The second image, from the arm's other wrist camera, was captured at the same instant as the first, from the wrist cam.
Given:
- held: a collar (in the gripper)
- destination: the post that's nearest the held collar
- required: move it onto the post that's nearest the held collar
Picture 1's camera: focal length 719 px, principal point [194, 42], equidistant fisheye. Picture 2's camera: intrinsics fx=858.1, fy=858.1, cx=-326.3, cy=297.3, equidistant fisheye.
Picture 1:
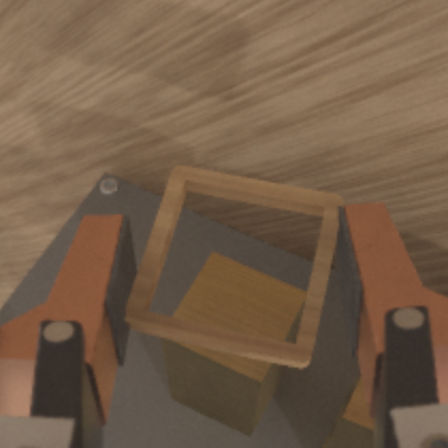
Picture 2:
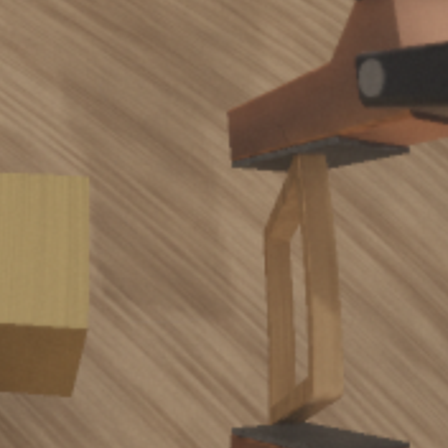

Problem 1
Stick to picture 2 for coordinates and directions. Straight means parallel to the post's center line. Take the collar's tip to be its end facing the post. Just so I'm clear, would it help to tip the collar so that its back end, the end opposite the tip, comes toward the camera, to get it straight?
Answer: No
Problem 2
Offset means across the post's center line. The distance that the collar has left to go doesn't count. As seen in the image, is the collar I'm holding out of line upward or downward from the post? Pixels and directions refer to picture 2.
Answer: upward
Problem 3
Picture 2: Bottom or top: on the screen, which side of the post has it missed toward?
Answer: top
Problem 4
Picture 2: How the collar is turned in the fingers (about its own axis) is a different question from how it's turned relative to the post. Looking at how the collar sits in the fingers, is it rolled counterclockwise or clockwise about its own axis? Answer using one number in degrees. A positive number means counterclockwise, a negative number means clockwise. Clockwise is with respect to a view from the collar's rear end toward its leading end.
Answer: -15
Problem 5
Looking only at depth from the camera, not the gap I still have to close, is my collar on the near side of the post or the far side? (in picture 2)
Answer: It's on the near side.
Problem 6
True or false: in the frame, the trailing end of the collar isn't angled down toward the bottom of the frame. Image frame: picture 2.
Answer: True
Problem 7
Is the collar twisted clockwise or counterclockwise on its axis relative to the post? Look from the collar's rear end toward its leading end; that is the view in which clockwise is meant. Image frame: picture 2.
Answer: counterclockwise
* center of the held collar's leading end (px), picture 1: [238, 267]
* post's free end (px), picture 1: [235, 314]
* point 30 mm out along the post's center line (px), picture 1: [239, 253]
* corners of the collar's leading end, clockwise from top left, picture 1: [176, 174], [342, 205], [308, 370], [125, 328]
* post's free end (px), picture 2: [81, 291]
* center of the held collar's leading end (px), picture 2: [285, 301]
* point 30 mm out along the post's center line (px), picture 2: [261, 303]
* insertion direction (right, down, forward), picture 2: [-0.92, -0.06, 0.39]
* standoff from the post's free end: 32.8 mm
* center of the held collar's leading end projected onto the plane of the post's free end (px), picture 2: [84, 287]
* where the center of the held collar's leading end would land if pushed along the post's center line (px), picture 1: [233, 332]
